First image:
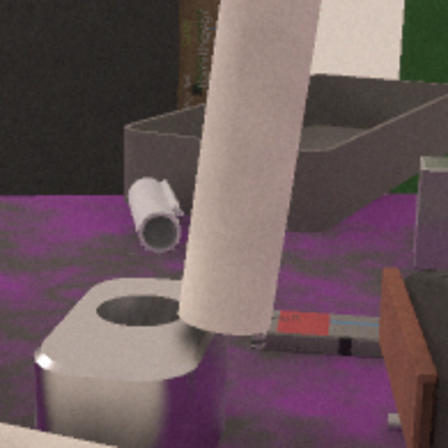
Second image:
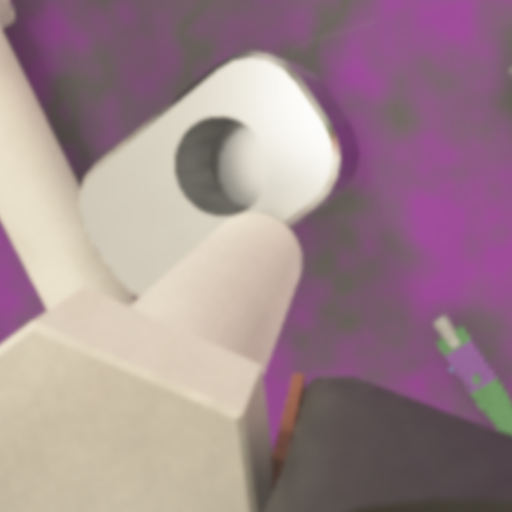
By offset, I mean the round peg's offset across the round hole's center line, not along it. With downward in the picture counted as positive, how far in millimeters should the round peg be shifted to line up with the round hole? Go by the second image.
-19.5 mm

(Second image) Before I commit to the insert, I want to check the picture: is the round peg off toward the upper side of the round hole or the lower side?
It's off toward the lower side in the picture.

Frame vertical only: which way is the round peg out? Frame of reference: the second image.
Toward the bottom

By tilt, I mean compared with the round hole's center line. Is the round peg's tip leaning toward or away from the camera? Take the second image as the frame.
It's leaning away from the camera.

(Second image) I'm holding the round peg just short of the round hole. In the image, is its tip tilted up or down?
Up

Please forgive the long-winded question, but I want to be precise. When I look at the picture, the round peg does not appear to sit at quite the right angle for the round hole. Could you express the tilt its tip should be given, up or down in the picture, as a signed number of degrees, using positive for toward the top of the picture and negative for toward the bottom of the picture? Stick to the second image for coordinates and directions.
-4°

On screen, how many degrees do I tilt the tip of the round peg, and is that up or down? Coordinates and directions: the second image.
4°, down
